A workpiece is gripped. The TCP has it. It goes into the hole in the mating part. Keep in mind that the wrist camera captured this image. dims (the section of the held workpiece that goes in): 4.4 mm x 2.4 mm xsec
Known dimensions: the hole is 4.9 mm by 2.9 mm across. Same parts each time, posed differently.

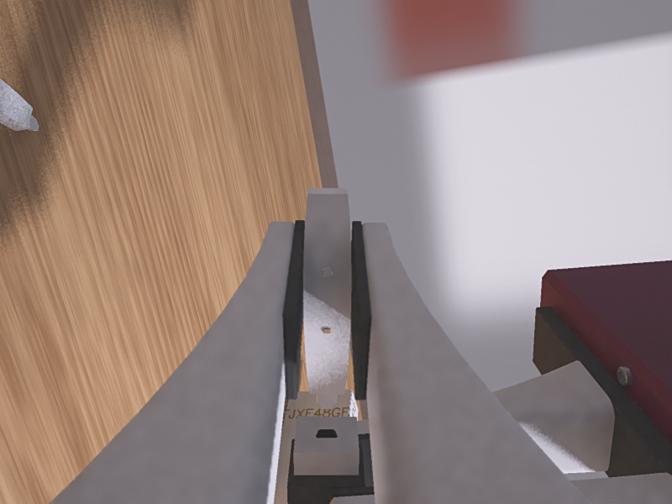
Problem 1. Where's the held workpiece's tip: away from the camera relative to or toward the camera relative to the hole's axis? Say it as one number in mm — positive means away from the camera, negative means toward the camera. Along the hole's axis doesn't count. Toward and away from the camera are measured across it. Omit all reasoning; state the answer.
0
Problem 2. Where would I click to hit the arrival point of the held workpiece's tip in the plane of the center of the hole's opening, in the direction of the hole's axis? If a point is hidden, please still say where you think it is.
x=326, y=433
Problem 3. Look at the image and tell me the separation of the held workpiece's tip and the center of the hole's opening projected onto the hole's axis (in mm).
7 mm

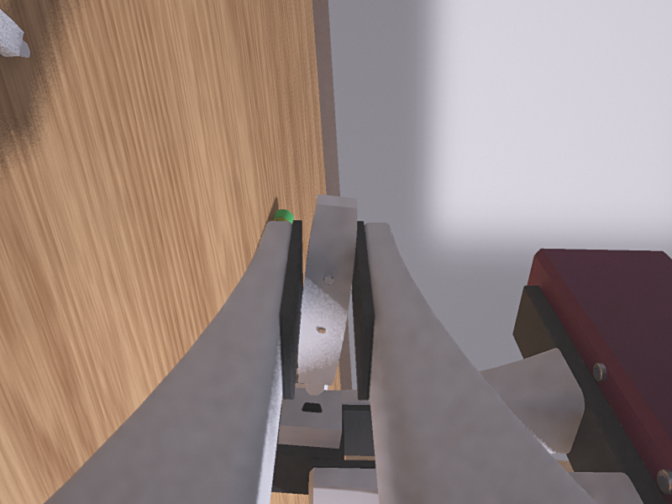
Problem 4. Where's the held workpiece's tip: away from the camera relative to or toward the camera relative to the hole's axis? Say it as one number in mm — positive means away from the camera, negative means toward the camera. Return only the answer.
0
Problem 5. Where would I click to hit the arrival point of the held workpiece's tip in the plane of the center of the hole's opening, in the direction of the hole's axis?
x=312, y=406
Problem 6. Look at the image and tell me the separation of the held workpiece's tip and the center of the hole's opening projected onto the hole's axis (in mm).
4 mm

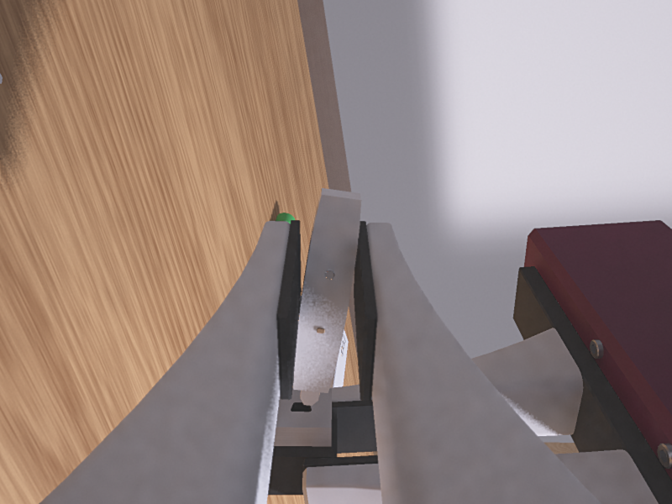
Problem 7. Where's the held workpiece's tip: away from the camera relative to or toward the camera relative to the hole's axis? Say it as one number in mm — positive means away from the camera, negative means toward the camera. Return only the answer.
-3
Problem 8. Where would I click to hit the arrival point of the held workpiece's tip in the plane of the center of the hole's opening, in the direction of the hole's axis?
x=308, y=417
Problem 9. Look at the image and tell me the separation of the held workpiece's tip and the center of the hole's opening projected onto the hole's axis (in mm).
5 mm

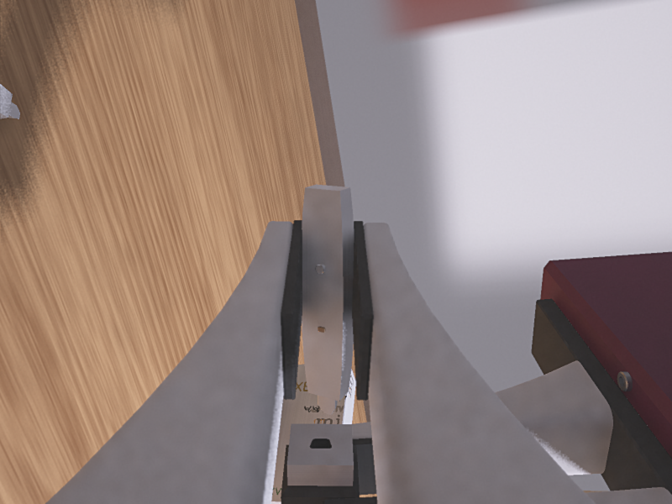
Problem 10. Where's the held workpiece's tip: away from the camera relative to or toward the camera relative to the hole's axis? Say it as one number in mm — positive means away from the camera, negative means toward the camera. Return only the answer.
0
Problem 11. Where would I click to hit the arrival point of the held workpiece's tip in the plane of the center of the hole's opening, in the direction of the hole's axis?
x=328, y=441
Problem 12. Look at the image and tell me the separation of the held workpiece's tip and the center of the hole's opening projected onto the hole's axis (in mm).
9 mm

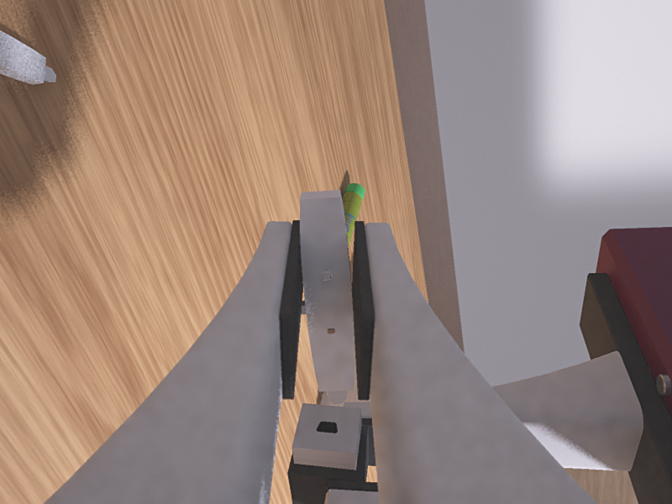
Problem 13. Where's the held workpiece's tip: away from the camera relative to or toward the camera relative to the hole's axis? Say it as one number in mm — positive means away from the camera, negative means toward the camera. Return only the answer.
2
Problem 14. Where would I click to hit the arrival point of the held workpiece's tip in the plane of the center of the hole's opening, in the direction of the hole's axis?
x=338, y=418
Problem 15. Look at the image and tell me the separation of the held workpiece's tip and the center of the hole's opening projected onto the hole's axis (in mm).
6 mm

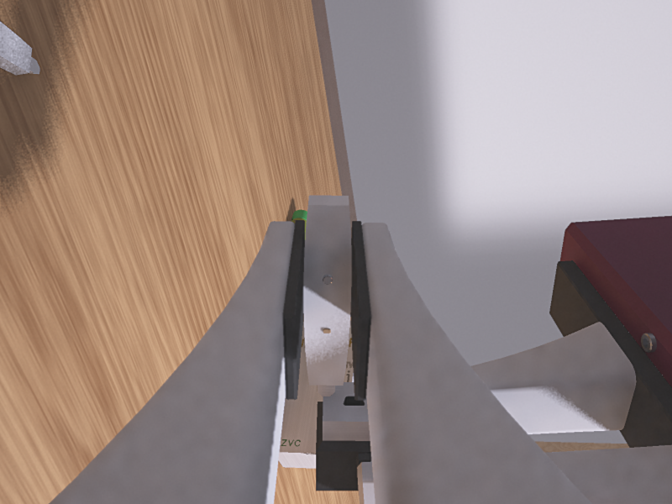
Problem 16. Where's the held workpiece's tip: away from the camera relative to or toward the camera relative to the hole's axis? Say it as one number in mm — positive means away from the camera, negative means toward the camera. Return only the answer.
1
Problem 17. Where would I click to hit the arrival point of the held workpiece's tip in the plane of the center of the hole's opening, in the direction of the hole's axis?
x=326, y=395
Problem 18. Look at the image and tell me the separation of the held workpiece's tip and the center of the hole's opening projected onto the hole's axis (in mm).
0 mm
